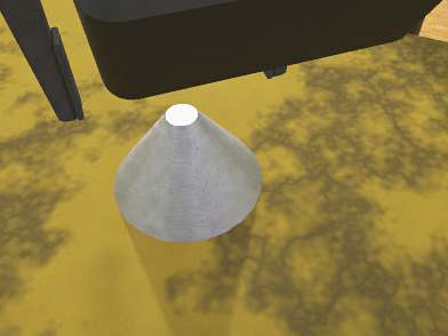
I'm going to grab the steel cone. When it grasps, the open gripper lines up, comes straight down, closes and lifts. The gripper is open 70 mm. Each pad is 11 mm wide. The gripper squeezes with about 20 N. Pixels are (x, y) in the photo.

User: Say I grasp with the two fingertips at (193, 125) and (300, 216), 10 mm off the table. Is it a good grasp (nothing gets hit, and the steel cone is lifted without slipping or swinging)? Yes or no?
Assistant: No
